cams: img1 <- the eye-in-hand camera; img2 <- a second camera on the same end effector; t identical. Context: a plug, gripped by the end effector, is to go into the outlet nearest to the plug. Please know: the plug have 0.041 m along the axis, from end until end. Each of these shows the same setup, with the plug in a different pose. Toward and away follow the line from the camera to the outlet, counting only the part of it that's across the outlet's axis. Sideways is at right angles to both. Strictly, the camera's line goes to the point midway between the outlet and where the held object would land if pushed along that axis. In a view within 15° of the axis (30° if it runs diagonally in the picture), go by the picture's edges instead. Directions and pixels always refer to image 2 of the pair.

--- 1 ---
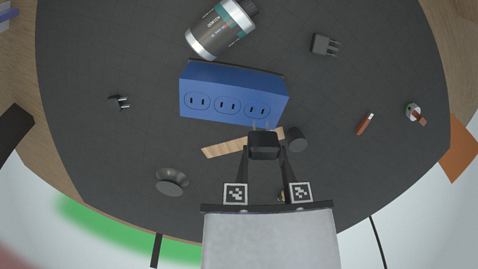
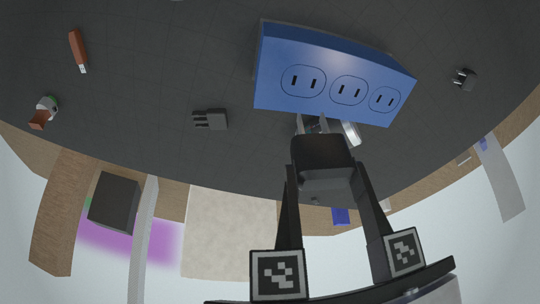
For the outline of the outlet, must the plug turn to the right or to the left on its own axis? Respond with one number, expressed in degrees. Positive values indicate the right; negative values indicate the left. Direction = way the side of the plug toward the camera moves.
10

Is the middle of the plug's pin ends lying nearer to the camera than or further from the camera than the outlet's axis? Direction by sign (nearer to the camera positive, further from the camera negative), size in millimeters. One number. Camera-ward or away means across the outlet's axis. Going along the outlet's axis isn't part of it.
-5.4

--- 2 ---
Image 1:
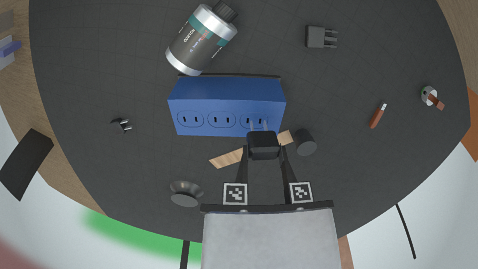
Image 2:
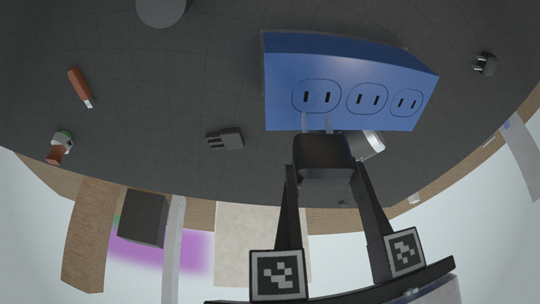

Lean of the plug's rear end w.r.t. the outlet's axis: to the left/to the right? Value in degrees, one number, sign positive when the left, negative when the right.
5

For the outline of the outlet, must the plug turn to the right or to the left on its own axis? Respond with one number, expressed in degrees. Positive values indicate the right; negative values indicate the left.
1

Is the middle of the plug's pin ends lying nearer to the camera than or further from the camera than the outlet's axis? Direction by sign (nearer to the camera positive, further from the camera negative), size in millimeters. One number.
-4.8

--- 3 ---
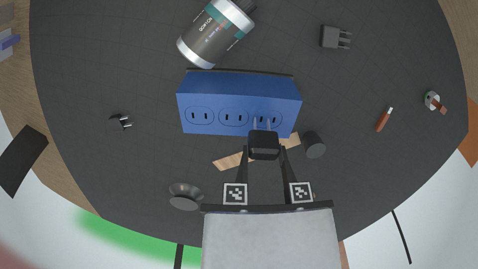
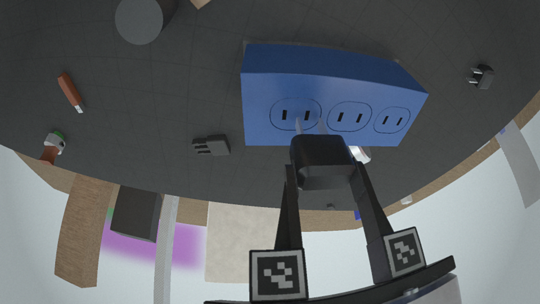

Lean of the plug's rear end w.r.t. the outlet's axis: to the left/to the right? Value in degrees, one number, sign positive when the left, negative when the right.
-2

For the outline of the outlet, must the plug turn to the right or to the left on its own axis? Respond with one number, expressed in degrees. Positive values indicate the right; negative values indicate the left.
-1

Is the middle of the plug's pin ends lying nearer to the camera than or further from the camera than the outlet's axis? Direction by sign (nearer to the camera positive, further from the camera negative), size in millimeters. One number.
-3.9
